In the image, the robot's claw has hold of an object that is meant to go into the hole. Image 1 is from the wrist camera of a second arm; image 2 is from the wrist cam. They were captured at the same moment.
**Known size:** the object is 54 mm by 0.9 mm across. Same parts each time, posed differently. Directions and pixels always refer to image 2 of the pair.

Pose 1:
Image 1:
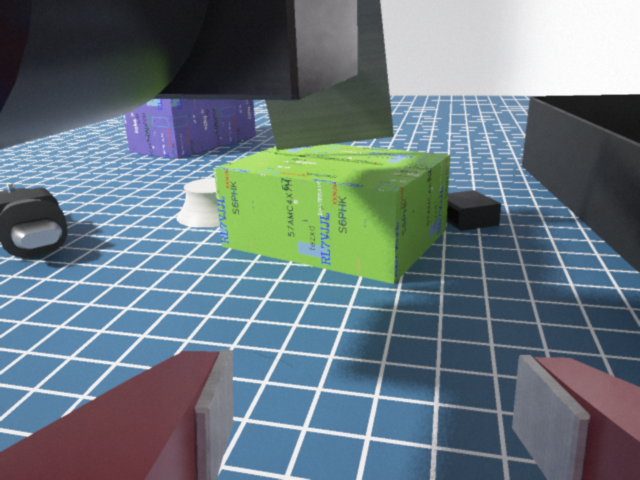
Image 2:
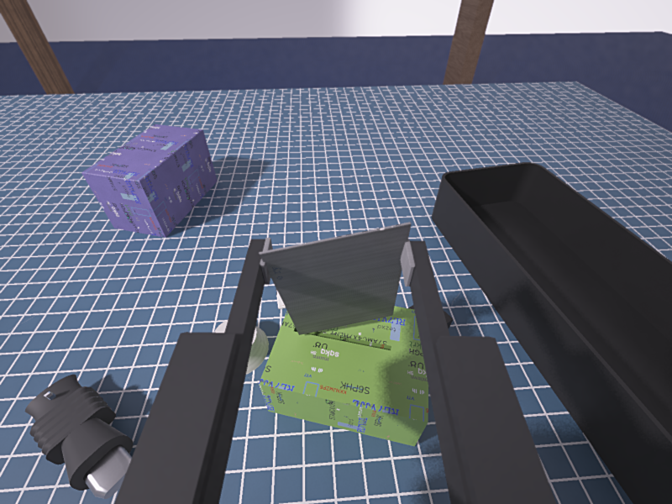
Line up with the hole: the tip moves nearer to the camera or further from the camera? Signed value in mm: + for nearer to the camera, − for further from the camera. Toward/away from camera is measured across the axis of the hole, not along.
6
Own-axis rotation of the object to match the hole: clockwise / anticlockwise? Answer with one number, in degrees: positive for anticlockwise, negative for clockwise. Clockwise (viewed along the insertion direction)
-23
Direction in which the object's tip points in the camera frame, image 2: [0.08, 0.55, 0.83]

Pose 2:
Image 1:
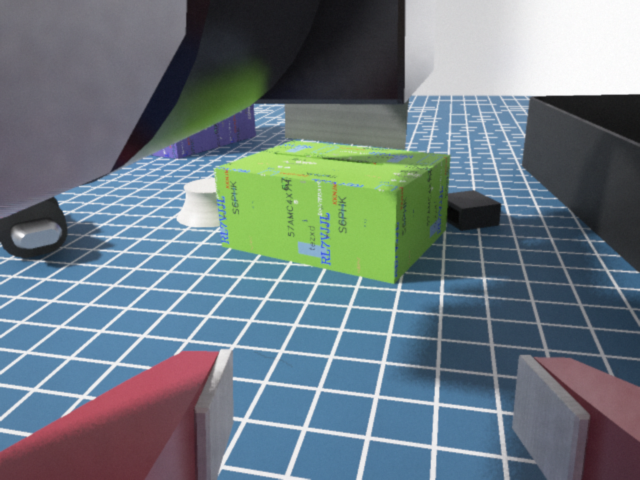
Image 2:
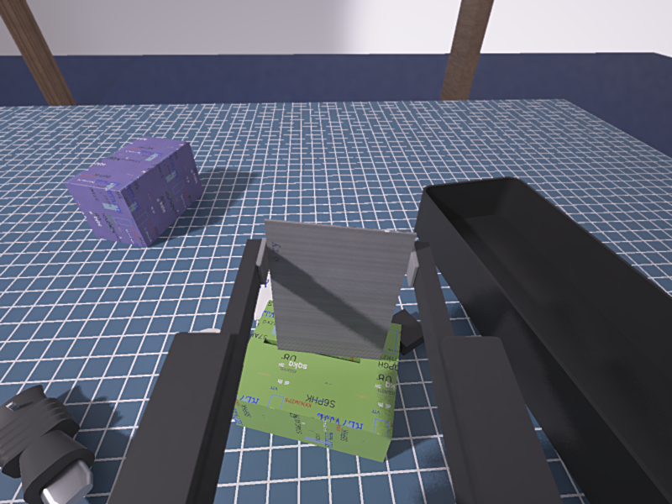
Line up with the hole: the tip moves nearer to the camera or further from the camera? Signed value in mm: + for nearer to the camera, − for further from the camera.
-8
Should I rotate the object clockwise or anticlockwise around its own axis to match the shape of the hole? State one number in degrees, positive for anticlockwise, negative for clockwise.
-8
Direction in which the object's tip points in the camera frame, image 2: [-0.05, 0.74, 0.67]

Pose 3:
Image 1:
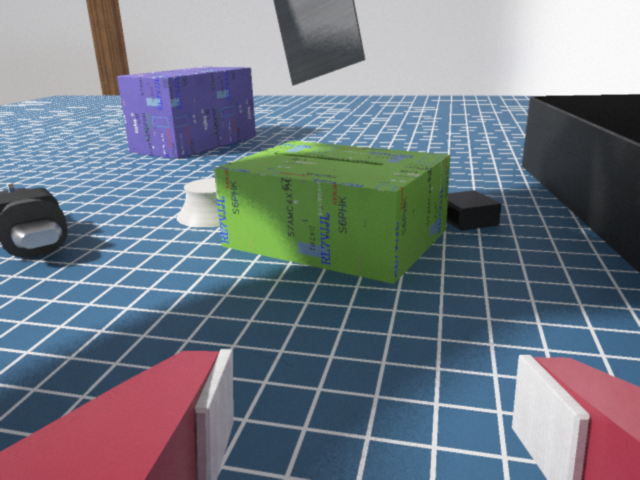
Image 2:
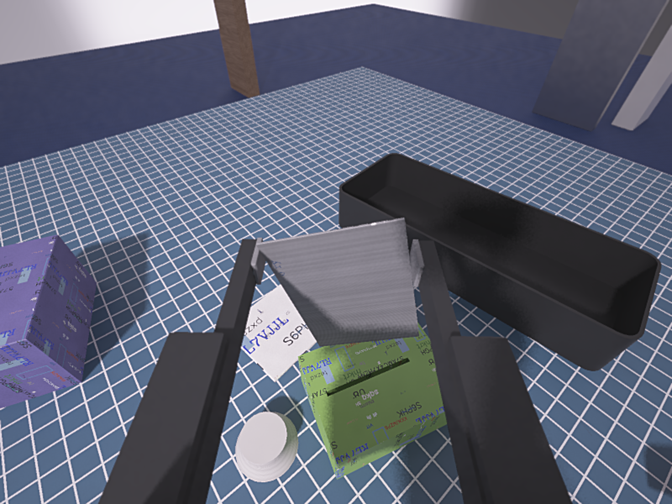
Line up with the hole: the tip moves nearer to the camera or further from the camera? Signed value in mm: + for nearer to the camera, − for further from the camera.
2
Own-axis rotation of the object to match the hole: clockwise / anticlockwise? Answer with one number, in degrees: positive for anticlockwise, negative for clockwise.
24
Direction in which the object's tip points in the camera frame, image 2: [0.25, 0.65, 0.72]

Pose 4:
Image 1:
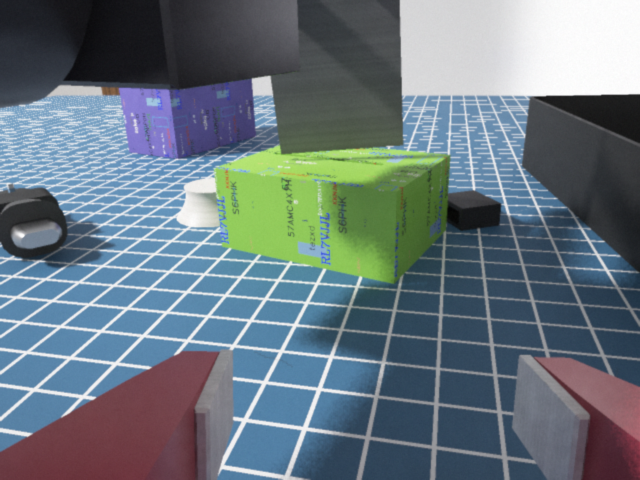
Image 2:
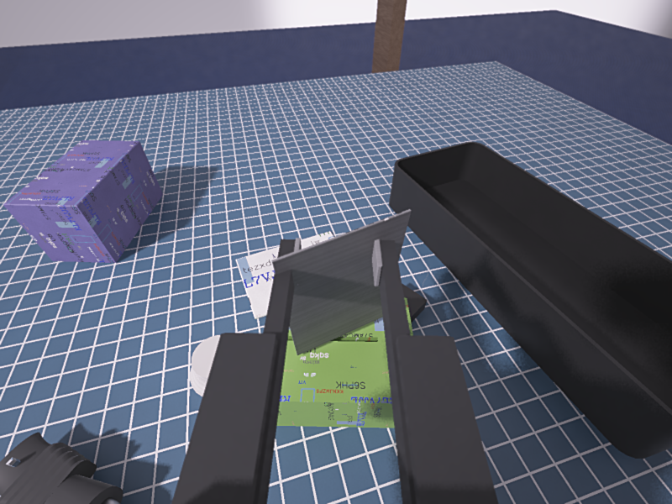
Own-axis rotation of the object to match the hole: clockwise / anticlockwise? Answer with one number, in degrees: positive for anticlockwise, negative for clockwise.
-26
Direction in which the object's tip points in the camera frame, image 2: [0.02, 0.62, 0.79]

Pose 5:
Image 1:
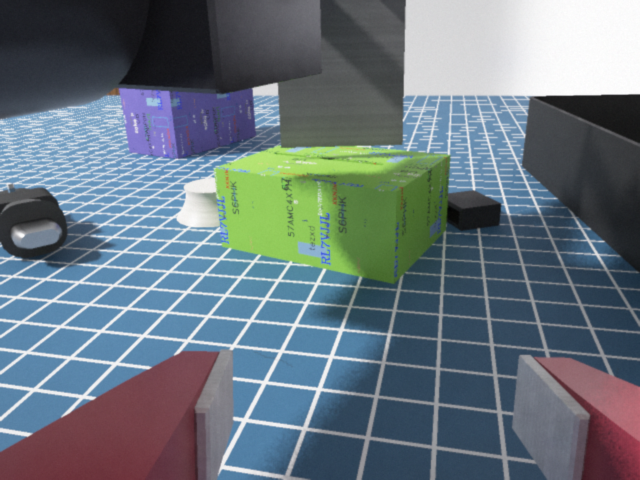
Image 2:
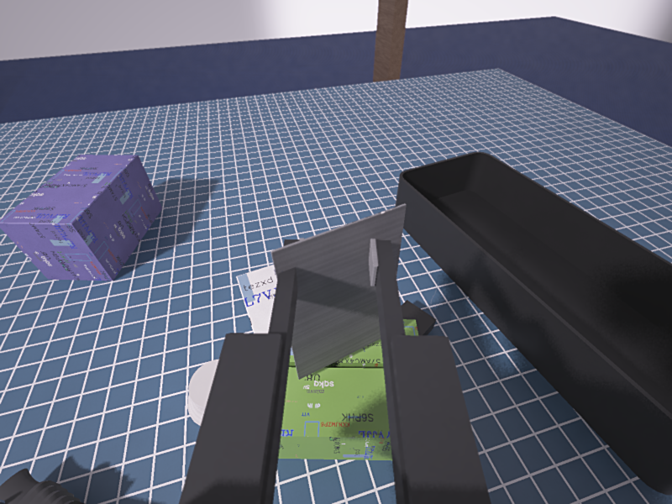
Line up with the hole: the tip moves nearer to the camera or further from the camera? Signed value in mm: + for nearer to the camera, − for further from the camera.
3
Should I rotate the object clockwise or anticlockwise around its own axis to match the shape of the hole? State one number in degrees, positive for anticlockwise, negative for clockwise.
-29
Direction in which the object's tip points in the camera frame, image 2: [0.04, 0.75, 0.66]

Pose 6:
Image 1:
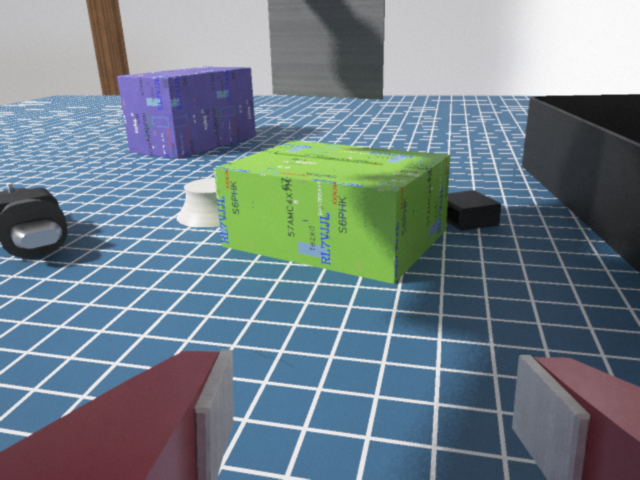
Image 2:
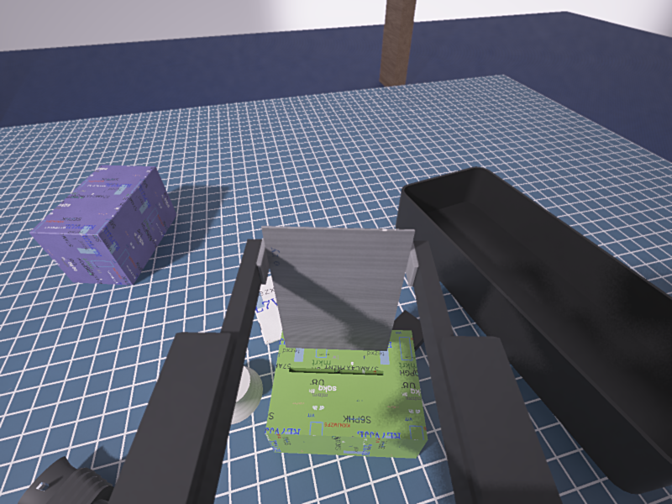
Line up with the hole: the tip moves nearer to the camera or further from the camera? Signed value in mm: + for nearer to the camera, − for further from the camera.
0
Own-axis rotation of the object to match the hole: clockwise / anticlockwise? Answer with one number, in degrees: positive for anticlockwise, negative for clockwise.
0
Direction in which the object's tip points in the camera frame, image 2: [0.00, 0.71, 0.71]
